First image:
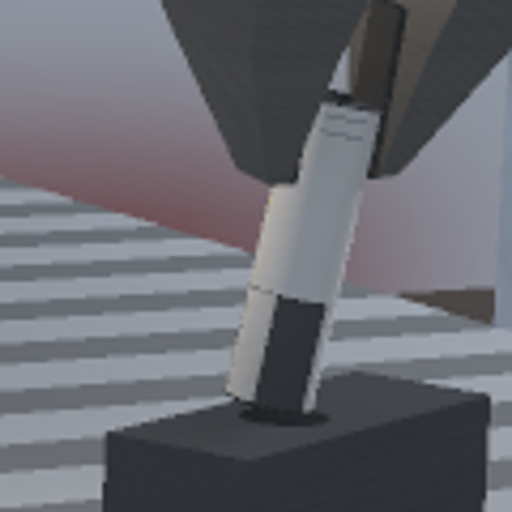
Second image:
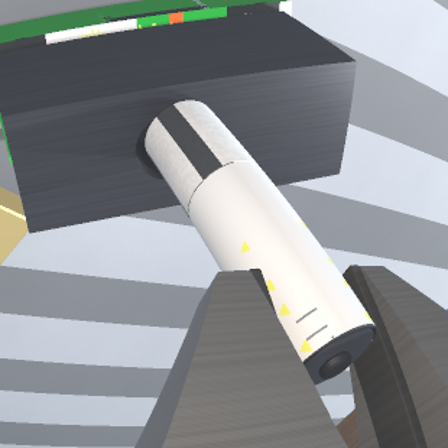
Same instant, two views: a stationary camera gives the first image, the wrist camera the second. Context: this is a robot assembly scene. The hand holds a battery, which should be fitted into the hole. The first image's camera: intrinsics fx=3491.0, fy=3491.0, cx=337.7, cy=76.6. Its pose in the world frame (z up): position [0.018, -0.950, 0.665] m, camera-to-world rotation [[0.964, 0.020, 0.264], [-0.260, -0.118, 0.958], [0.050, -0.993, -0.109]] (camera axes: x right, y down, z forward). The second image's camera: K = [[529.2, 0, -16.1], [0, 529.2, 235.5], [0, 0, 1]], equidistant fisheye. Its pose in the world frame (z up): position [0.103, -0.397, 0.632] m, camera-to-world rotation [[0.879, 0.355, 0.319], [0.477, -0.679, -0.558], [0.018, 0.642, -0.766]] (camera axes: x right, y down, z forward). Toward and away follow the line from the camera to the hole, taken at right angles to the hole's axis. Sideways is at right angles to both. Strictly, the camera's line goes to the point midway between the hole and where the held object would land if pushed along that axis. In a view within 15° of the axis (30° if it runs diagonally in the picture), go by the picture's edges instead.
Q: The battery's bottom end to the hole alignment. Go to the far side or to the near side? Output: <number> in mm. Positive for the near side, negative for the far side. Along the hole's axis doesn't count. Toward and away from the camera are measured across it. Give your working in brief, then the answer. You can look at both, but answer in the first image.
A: The first image: leading end at (267, 403), hole at (284, 416)
The second image: leading end at (178, 131), hole at (172, 147)
Let g be the gap along the axis, d the offset away from the first image's camera, and s the offset to the right in the first image
s ≈ -2.8 mm
In the first image it looks 1.9 mm out along the axis: 0.98 g + 0.21 d = 1.9
In the second image it looks 2.4 mm across the axis (right is positive): 0.99 d + 0.16 s = 2.4
Solving: g = 1.3 mm, d = 2.9 mm
Answer: 2.9
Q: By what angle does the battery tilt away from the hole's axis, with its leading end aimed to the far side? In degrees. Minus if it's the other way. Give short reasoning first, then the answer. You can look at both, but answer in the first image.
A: If it were straight, the battery would be seen about 78° from end-on
It's seen about 81° from end-on
Its back end leans 81 - 78 = 3° to the far side, so its leading end points to the near side
Answer: -3
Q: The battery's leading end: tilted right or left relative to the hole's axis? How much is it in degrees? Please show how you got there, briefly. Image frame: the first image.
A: Leading end at (267, 403)
50 mm back along its center line: (337, 100)
If it were straight, that would be at (282, 93)
The difference has a component of 55.7 px right
At about 6.3 px/mm, that's 55.7 / 6.3 = 8.8 mm
Its back end leans asin(8.8 / 50) = 10° that way, so its leading end points left
Answer: 10° left
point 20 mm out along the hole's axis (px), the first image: (290, 292)
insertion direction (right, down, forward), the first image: [-0.05, 0.99, 0.11]
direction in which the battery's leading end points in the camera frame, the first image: [-0.23, 0.97, 0.06]
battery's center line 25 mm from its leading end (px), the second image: (248, 225)
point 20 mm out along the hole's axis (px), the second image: (209, 211)
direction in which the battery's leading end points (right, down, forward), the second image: [-0.18, -0.70, 0.69]
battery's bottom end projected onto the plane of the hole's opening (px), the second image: (176, 128)
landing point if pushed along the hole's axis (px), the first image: (267, 411)
